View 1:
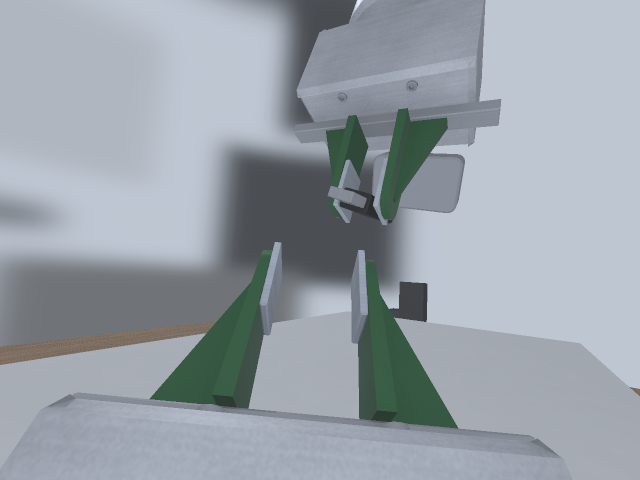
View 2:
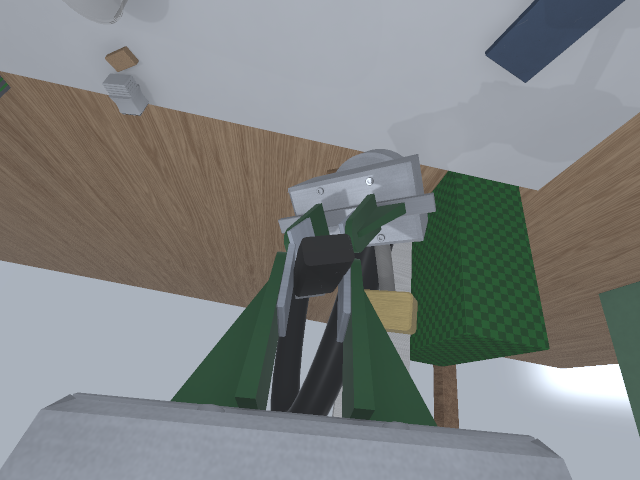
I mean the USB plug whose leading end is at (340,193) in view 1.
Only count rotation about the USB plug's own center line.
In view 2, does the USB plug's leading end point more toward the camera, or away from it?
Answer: away
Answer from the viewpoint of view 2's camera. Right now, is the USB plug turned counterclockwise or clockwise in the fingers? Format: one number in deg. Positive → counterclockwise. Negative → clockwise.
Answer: 15
